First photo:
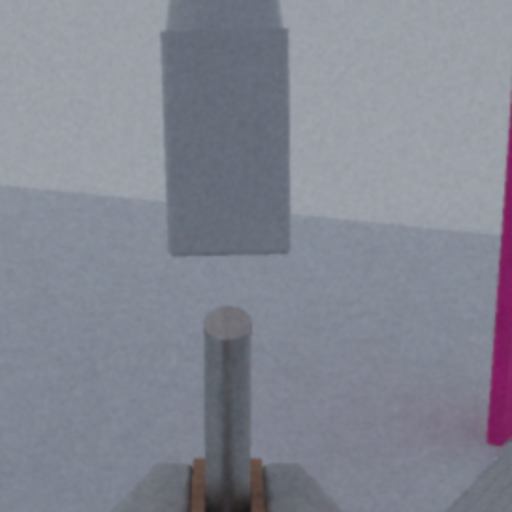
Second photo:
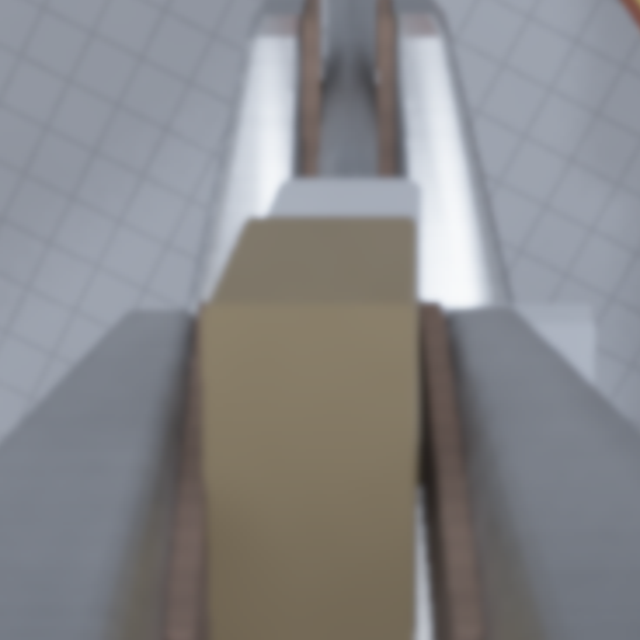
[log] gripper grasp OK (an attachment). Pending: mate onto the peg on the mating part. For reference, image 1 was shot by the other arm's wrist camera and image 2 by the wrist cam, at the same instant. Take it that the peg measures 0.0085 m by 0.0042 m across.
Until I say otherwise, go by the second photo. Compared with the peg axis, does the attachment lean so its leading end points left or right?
right
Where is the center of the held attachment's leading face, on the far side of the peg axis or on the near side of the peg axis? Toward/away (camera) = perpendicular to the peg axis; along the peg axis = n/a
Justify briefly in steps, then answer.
The second photo: leading end at [349, 285], peg at [347, 205]
The first photo: leading end at [229, 245], peg at [227, 322]
Let g be the gap along the axis, d the offset away from the second photo's camera, and s the offset to the right in the second photo
s ≈ 0.2 mm
In the second photo it looks 5.2 mm out along the axis: 0.32 g + 0.95 d = 5.2
In the first photo it looks 6.2 mm out along the axis: 0.94 g - 0.34 d - 0.01 s = 6.2
Solving: g = 7.6 mm, d = 2.9 mm
Final answer: far side
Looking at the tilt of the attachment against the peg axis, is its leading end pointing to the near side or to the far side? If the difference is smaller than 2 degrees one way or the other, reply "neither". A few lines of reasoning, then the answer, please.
If it were straight, the attachment would be seen about 20° from end-on
It's seen about 10° from end-on
Its back end leans 20 - 10 = 10° to the near side, so its leading end points to the far side
Final answer: far side
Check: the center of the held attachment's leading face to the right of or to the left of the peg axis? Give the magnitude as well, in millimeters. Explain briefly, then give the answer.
Leading end at [349, 285], peg at [347, 205]
Gap along the axis ≈ 7.6 mm
Pushed straight on, it lands at [349, 245]
Its miss has a component of 3.3 px right
Scale that way ≈ 14.72 px/mm
Offset = 3.3 / 14.72 = 0.2 mm
Final answer: 0.2 mm right
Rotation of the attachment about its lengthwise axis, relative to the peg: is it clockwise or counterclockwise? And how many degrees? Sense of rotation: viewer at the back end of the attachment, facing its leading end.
0 degrees
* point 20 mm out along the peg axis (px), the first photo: [227, 82]
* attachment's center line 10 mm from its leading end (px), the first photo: [226, 118]
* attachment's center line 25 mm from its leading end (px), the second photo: [335, 363]
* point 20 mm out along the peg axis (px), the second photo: [345, 311]
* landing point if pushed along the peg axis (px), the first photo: [229, 334]
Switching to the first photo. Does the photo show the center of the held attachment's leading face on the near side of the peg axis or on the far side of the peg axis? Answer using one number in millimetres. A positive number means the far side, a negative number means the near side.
-2.9
